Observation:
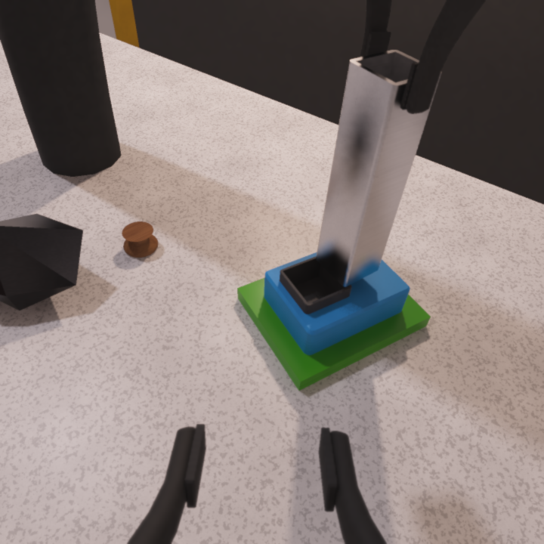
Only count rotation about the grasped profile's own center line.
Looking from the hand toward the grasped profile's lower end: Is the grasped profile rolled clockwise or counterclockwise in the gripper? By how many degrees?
Counterclockwise, 14 deg
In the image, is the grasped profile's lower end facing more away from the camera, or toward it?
Away
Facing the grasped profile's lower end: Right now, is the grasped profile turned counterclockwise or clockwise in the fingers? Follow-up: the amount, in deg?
Clockwise, 14 deg
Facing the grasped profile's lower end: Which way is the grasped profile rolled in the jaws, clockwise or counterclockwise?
Clockwise
